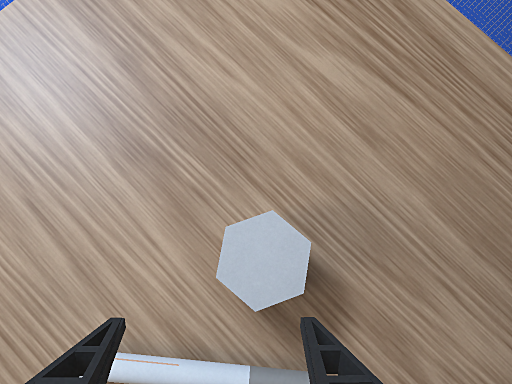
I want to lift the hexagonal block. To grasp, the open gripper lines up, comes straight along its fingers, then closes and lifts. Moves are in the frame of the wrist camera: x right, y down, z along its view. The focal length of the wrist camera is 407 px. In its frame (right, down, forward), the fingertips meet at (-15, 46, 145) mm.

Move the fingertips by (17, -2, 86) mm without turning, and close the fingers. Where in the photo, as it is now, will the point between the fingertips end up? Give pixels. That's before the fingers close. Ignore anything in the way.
(260, 269)

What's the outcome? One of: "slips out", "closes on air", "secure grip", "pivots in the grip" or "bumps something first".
secure grip
